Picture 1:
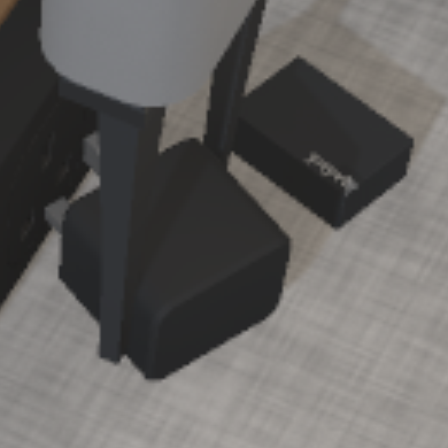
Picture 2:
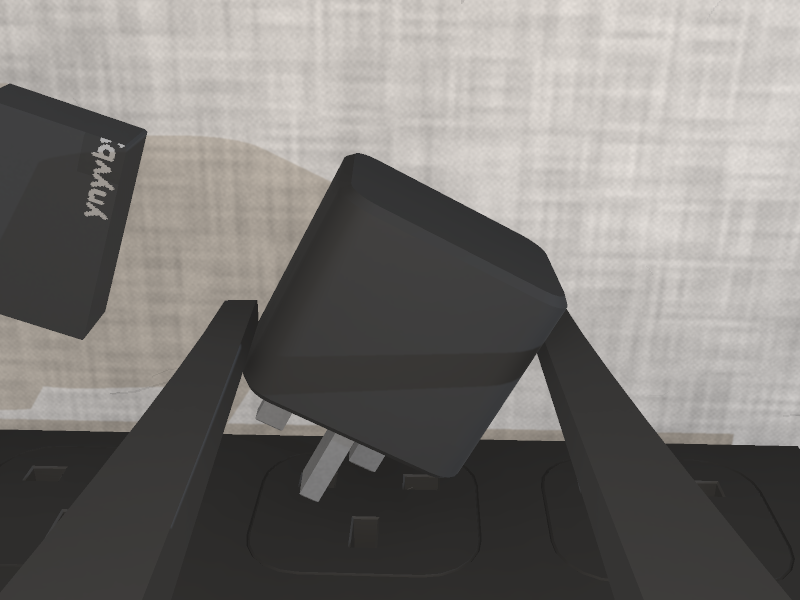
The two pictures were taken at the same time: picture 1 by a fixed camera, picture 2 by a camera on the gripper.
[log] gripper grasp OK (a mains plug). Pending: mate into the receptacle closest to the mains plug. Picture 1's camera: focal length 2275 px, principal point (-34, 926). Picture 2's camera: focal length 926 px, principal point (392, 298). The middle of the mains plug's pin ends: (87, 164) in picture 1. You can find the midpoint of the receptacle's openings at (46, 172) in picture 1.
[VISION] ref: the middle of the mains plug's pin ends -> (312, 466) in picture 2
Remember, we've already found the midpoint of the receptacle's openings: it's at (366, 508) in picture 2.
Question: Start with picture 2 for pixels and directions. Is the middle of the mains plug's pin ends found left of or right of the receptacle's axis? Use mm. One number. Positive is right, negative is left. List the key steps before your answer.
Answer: Leading end at (312, 466), receptacle at (366, 508)
Gap along the axis ≈ 6.9 mm
Pushed straight in, it lands at (313, 494)
Its miss has a component of 52.8 px left
Scale that way ≈ 4.87 px/mm
Offset = 52.8 / 4.87 = 10.8 mm
=> -10.8

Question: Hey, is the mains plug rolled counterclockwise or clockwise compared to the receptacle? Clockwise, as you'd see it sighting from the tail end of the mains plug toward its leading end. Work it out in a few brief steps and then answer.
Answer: Across its leading end, its midline runs from (249, 438) to (373, 494)
Matched to the receptacle, that would run from (249, 437) to (373, 495)
So it's rolled about 2° counterclockwise
=> counterclockwise

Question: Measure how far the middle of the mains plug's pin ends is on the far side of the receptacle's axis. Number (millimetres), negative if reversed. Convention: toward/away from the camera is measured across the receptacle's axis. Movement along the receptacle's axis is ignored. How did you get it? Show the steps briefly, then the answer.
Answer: Picture 2: leading end at (312, 466), receptacle at (366, 508)
Picture 1: leading end at (87, 164), receptacle at (46, 172)
Let g be the gap along the axis, d the offset away from picture 2's camera, and s the offset to the right in picture 2
s ≈ -10.8 mm
In picture 2 it looks 8.5 mm out along the axis: 0.8 g + 0.6 d + 0.02 s = 8.5
In picture 1 it looks -5.8 mm across the axis (down is positive): 0.57 d + 0.82 s = -5.8
Solving: g = 6.9 mm, d = 5.4 mm
=> +5.4

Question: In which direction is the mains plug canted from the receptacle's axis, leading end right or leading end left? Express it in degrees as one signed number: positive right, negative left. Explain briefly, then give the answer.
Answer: Leading end at (312, 466)
50 mm back along its center line: (430, 265)
If it were straight, that would be at (302, 237)
The difference has a component of 127.9 px right
At about 5.4 px/mm, that's 127.9 / 5.4 = 23.7 mm
Its tail end leans asin(23.7 / 50) = 28° that way, so its leading end points left
=> -28
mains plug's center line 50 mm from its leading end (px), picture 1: (198, 288)
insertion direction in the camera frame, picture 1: [-0.89, -0.41, 0.19]
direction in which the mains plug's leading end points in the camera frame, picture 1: [-0.57, -0.76, 0.31]
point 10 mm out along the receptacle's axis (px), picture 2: (366, 466)
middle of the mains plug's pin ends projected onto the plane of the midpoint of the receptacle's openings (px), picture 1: (64, 155)

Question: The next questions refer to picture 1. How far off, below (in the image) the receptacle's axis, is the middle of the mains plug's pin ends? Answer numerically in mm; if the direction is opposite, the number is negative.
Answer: -5.8

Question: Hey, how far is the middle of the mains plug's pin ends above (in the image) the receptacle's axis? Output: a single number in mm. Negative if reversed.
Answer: +5.8

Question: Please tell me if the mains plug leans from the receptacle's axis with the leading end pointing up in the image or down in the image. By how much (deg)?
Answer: up, 22°

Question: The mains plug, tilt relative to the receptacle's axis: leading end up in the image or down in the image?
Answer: up
